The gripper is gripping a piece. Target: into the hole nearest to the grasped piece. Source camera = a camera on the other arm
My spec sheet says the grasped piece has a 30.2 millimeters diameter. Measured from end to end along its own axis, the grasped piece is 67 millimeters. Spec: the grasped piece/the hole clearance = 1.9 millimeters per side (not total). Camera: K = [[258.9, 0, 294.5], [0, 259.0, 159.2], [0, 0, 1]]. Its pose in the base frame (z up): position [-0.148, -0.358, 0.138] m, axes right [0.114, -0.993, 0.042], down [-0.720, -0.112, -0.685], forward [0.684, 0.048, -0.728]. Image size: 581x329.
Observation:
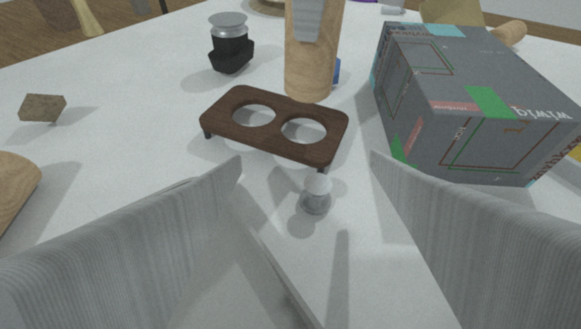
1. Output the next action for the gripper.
It's lined up and straight, so guide it straight in.

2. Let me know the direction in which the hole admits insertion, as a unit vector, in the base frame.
[0.00, 0.00, -1.00]

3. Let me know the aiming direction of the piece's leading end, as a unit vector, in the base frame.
[0.00, 0.00, -1.00]

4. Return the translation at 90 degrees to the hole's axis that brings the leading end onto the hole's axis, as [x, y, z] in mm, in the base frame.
[0.0, 0.0, 0.0]

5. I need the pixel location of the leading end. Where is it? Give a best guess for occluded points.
[307, 91]

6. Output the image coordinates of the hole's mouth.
[304, 126]

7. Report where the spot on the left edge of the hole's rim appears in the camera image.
[280, 124]

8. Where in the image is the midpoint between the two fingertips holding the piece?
[308, 28]

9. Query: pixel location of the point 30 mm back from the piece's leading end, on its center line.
[311, 44]

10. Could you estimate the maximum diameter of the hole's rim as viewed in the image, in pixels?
47 px

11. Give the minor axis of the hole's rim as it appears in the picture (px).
30 px

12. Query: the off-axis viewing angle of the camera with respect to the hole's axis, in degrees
51 degrees

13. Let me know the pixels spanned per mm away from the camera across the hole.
0.9

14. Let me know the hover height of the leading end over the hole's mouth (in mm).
29.0 mm

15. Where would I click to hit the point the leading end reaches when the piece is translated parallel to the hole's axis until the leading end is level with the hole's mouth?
[304, 126]

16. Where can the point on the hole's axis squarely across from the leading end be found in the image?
[307, 91]
